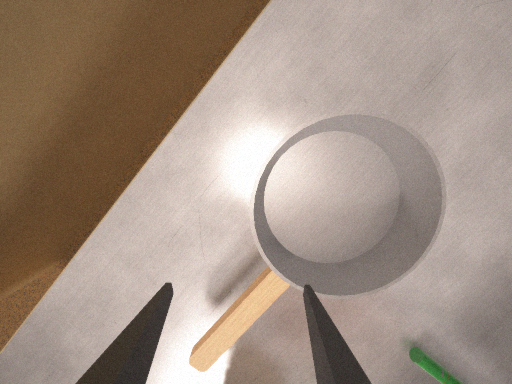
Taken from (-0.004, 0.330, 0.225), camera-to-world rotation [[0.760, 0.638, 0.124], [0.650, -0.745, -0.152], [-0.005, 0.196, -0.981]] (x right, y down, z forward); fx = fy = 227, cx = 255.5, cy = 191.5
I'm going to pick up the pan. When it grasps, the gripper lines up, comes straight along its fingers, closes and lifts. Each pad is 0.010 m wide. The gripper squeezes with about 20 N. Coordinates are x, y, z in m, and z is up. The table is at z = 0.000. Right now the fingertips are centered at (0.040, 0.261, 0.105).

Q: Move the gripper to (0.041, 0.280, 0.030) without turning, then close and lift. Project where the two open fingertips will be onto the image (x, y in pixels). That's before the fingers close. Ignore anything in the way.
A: (215, 222) and (301, 224)

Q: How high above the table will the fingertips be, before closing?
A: 0.030 m

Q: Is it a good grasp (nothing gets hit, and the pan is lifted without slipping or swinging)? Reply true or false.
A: false

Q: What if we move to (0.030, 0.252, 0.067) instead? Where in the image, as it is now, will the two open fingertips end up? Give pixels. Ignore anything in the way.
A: (172, 257) and (274, 258)

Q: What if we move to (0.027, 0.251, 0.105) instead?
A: (144, 286) and (275, 288)

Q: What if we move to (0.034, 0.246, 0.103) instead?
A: (150, 296) and (278, 298)

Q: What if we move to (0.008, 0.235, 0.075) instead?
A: (129, 260) and (237, 262)

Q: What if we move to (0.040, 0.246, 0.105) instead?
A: (157, 304) and (286, 306)

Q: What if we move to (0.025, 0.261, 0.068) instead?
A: (174, 245) and (278, 246)

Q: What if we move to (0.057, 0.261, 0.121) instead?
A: (186, 324) and (332, 326)

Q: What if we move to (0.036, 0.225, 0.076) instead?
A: (153, 294) and (258, 295)
